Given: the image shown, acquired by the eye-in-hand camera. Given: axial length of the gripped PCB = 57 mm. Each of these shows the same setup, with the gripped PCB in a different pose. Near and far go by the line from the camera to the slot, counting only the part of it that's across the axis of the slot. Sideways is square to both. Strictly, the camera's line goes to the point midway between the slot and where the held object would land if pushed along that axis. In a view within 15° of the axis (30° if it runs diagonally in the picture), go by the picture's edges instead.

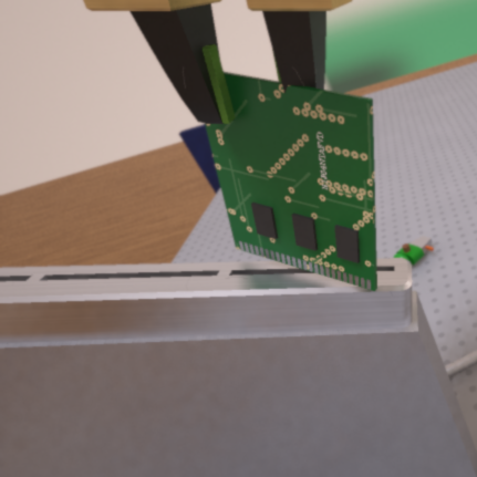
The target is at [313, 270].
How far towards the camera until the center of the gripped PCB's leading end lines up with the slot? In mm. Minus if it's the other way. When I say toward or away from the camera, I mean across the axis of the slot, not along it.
-1.5
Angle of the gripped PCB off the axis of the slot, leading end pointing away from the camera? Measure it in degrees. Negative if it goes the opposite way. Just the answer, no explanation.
1
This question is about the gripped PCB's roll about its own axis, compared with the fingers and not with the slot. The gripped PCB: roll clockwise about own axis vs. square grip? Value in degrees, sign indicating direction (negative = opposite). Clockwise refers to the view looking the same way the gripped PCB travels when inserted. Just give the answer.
20
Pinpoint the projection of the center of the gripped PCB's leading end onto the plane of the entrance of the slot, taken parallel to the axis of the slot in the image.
[305, 274]
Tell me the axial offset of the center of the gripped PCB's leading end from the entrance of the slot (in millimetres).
2.7

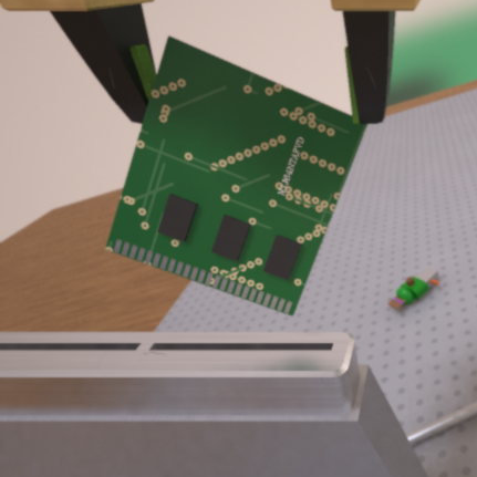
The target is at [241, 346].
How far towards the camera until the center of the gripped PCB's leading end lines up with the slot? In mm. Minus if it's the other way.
8.1
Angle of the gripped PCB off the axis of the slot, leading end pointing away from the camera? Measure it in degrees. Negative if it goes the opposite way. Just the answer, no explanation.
-3
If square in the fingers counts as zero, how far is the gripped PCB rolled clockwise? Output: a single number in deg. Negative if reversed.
-4
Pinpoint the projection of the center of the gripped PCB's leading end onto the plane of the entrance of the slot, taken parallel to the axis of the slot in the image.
[222, 335]
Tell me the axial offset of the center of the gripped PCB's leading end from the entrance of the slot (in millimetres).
19.3

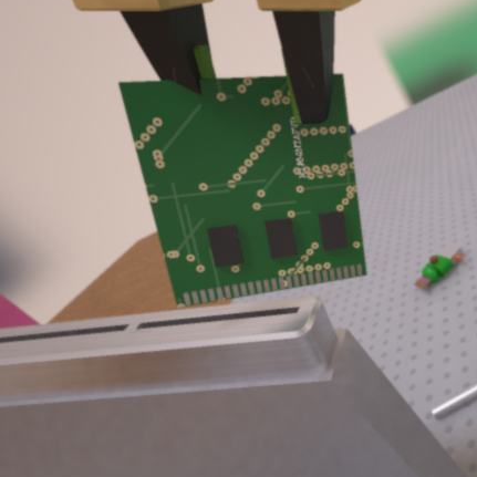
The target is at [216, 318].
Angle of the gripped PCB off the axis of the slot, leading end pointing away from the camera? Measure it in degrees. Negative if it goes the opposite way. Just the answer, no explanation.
-9
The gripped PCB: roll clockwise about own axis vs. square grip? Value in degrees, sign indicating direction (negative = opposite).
-18
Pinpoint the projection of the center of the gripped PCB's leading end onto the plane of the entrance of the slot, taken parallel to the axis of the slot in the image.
[286, 307]
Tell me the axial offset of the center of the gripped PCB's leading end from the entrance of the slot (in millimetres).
6.7

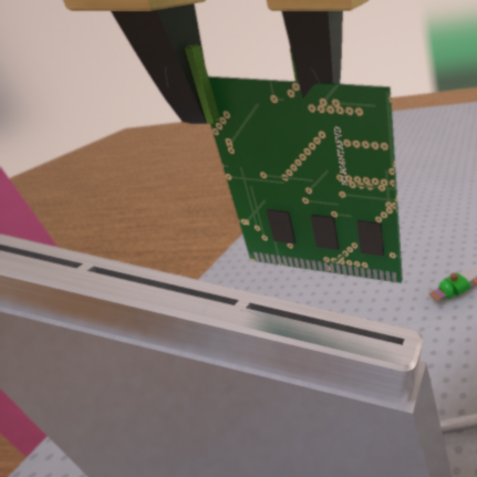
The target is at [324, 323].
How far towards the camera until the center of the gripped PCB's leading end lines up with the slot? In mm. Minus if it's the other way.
8.0
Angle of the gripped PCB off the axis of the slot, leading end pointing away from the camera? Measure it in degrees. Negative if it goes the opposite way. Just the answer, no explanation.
-3
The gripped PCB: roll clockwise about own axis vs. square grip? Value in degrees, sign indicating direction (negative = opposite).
13
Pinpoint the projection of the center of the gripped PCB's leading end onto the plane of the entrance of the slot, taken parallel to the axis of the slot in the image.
[325, 305]
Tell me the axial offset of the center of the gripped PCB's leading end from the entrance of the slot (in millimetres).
15.0

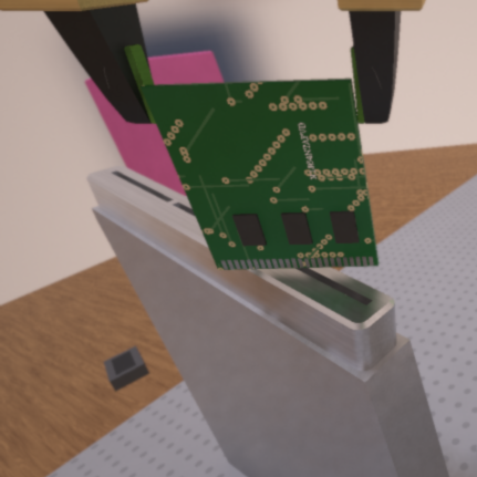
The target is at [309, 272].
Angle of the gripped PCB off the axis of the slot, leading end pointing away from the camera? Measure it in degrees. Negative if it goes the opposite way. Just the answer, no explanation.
2
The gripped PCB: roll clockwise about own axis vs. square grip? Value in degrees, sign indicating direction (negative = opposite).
0
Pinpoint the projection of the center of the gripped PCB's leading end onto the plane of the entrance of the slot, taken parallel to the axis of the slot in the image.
[299, 272]
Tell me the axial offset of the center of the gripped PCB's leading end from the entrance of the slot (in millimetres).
2.1

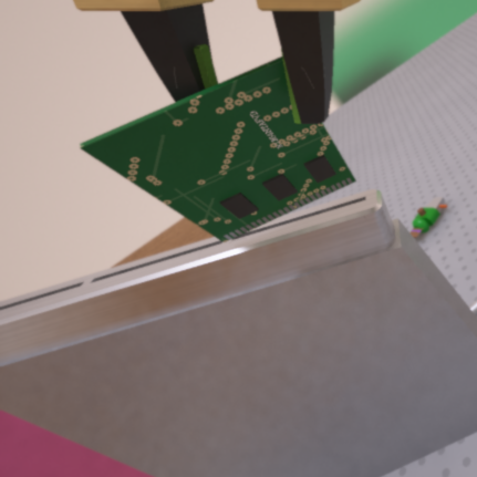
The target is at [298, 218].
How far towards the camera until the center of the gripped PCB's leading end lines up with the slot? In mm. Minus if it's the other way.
-3.0
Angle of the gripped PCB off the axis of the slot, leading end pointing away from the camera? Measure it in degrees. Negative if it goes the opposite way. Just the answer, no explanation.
30
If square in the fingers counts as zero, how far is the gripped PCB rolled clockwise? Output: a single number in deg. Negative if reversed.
-25
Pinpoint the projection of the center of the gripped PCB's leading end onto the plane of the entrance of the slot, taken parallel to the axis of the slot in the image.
[297, 222]
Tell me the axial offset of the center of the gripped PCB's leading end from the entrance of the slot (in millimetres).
5.7

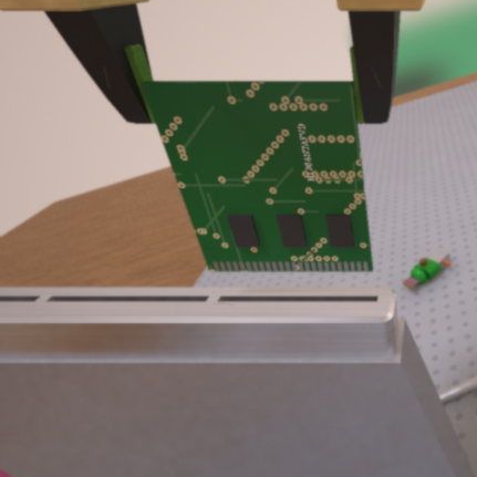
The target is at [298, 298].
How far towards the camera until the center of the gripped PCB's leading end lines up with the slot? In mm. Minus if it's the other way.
0.0
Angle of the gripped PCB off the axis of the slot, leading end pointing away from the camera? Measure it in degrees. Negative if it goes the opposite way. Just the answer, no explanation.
0
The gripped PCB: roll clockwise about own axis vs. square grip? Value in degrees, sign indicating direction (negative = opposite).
0
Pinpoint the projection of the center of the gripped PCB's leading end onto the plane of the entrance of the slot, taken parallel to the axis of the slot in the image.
[298, 298]
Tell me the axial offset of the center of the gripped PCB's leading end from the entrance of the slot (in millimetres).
11.4

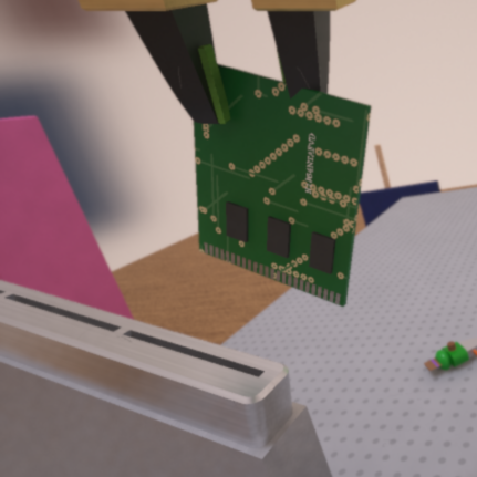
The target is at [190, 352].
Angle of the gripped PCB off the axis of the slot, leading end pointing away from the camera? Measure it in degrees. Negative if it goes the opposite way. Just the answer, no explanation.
6
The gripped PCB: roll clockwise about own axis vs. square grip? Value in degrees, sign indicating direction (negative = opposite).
19
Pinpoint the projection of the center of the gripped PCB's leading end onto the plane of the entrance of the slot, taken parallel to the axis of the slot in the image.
[277, 339]
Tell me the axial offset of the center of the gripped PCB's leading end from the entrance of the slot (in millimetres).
22.7
